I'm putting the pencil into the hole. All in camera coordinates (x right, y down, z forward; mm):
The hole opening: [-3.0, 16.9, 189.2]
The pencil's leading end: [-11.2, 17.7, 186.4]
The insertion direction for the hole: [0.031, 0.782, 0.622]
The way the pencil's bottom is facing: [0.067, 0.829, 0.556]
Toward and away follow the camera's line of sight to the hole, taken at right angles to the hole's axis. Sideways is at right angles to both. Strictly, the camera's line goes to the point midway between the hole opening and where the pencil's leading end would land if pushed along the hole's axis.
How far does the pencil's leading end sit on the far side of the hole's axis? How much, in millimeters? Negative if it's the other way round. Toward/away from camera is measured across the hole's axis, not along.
-2

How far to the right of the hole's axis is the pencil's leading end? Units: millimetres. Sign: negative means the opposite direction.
-8

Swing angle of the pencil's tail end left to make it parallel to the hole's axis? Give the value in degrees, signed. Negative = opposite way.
-2

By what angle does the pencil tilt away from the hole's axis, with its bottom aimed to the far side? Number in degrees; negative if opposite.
-5
